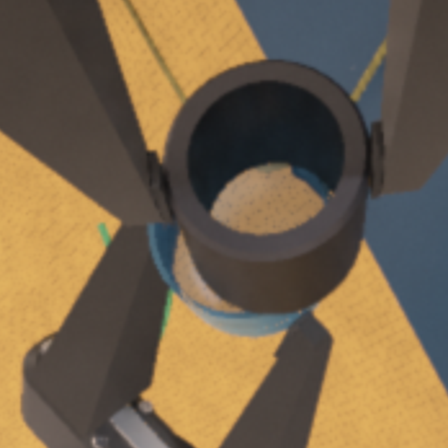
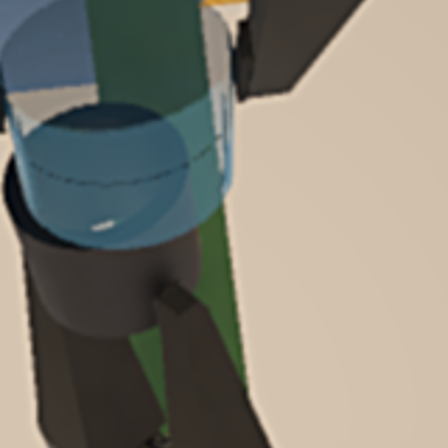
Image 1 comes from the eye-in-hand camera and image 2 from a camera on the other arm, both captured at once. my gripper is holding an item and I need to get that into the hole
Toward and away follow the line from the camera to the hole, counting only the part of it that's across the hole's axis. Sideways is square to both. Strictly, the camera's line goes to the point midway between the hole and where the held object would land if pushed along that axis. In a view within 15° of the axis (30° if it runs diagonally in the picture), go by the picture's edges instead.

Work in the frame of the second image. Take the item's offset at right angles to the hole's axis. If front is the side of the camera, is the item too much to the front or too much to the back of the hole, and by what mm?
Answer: Too much to the back, 4.2 mm.
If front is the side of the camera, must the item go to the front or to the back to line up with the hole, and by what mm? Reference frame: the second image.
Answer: To the front, 4.2 mm.
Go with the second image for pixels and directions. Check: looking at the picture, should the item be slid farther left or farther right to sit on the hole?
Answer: Farther right
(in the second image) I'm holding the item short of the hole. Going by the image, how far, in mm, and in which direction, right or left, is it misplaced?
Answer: 6.1 mm, left
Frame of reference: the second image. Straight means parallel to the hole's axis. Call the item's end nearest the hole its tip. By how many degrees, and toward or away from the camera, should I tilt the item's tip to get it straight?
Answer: 7 degrees, away from the camera.
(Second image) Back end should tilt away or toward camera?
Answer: toward
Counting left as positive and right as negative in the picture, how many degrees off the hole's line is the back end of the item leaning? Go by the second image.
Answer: -4°
